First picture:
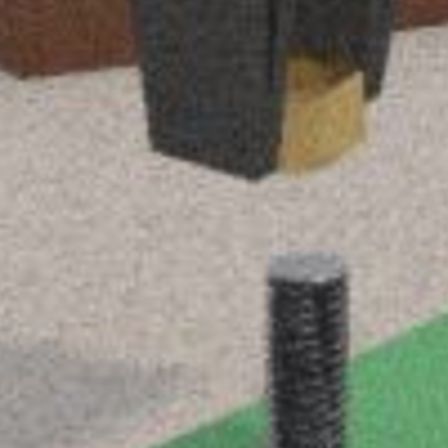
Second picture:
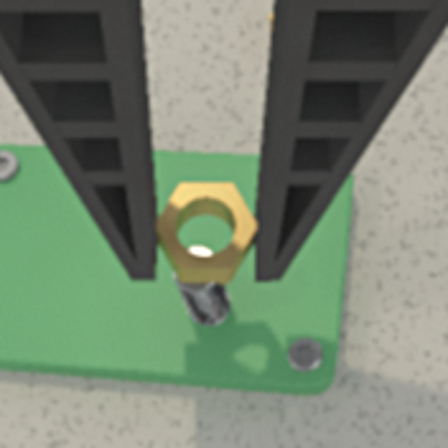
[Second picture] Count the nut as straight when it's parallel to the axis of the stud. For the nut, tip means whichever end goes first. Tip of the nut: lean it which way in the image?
Right

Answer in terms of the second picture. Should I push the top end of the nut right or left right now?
Left

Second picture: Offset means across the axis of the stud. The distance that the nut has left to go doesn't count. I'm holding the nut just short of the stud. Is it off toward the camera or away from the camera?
It's off toward the camera.

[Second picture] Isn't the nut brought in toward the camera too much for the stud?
Yes

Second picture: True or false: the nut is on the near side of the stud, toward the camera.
True

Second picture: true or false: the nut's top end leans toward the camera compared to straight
true

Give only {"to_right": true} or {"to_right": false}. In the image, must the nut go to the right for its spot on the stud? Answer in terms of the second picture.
{"to_right": false}

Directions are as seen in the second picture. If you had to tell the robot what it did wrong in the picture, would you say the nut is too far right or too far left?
I'd say it's too far right.
